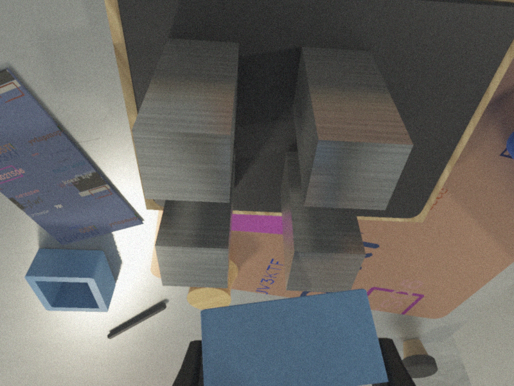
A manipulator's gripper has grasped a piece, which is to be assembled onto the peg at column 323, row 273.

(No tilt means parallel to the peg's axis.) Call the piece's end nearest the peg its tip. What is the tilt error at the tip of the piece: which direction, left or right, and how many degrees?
Left, 4.3°
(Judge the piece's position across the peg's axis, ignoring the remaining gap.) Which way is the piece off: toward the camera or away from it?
Toward the camera, 11.2 mm.
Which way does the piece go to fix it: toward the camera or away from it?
Away from the camera, 11.2 mm.
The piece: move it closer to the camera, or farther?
Farther
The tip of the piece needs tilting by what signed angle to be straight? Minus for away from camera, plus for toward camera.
-18.9°
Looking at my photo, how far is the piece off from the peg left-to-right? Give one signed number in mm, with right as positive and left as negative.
-13.3 mm
